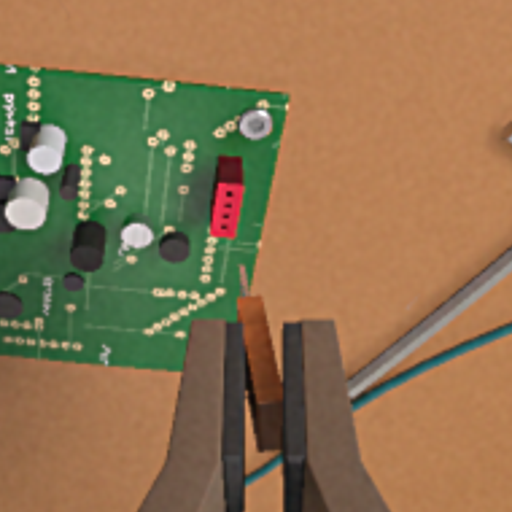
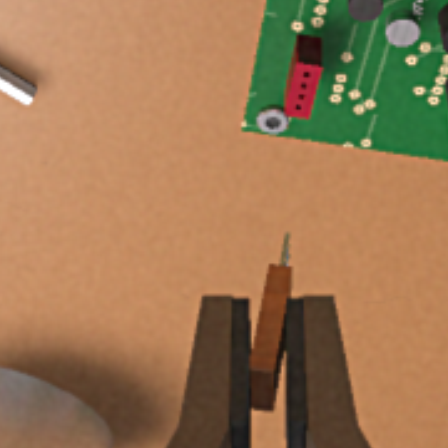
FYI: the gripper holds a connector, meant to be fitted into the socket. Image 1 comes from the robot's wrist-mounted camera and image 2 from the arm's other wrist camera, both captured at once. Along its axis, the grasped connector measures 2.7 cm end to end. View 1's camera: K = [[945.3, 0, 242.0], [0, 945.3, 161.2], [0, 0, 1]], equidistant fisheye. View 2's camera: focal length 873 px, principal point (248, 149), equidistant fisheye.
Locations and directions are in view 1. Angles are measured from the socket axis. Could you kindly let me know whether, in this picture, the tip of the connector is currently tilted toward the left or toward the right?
The tip is tilted toward the left.
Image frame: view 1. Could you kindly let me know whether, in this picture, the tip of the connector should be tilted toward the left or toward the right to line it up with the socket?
The tip should be tilted toward the right.
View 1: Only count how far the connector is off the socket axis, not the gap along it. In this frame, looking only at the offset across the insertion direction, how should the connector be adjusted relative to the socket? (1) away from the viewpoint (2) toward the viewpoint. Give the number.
1
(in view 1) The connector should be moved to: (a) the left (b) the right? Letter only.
a
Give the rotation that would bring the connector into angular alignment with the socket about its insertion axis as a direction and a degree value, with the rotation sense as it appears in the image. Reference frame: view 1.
clockwise 9 deg
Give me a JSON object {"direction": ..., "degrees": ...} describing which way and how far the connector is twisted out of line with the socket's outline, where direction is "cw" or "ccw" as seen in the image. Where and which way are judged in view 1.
{"direction": "ccw", "degrees": 9}
